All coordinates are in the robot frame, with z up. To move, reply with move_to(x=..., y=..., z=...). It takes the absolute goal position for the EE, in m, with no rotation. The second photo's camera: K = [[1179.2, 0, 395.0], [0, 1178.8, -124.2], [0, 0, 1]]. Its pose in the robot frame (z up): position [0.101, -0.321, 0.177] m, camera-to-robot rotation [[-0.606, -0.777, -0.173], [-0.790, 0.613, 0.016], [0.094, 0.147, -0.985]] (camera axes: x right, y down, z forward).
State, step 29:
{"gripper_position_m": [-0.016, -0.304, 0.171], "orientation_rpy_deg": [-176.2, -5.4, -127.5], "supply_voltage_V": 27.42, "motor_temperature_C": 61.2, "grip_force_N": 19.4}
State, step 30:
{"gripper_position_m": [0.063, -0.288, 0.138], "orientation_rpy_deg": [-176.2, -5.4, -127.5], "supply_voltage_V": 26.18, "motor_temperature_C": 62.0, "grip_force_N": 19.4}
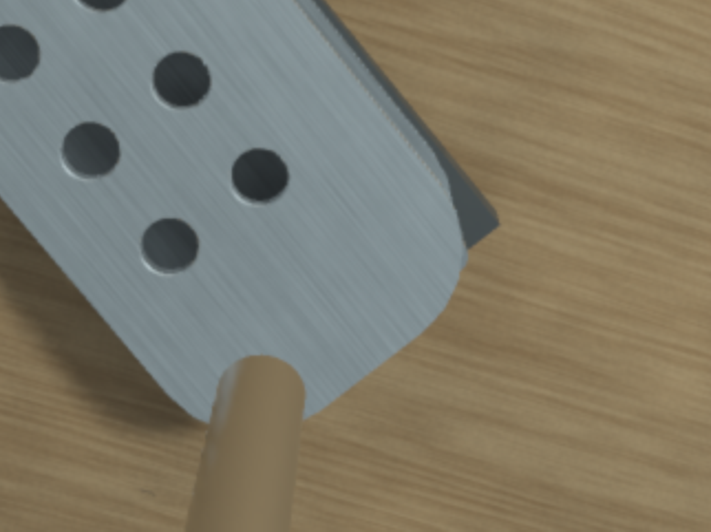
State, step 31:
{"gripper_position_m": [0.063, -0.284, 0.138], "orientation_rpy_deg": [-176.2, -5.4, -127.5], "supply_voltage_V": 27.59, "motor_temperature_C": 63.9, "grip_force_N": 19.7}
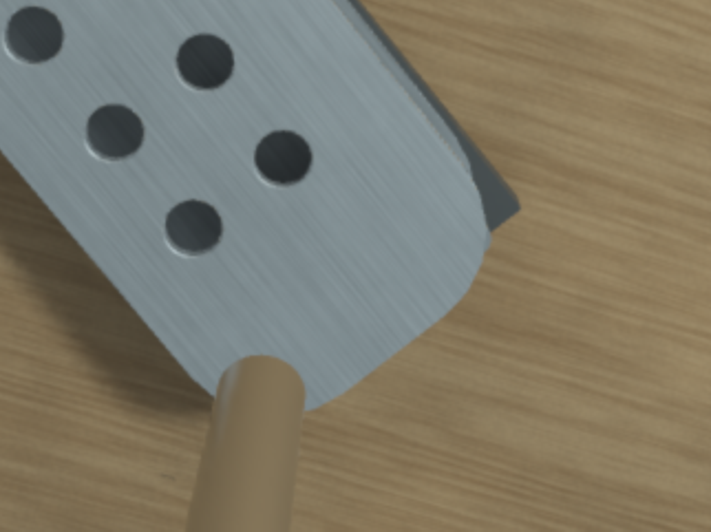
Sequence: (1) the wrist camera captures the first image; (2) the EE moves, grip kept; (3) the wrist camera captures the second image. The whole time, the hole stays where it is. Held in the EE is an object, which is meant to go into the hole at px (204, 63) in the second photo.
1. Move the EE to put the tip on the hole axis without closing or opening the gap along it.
move_to(x=0.075, y=-0.277, z=0.137)
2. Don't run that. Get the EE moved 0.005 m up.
move_to(x=0.063, y=-0.284, z=0.143)
